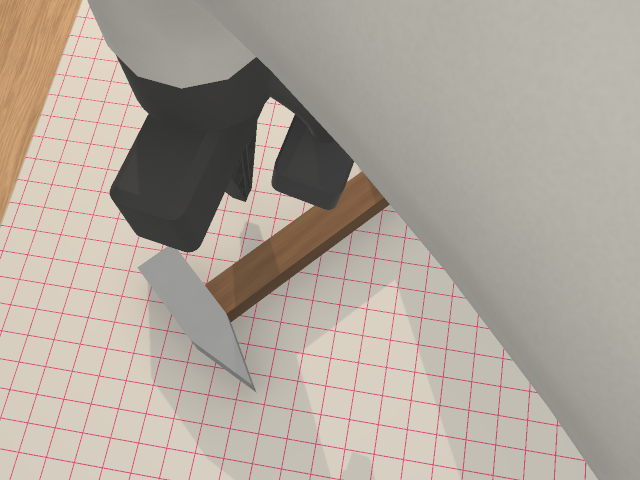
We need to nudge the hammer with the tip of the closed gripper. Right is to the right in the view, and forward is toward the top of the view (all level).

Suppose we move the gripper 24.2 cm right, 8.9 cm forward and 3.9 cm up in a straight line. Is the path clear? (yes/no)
yes
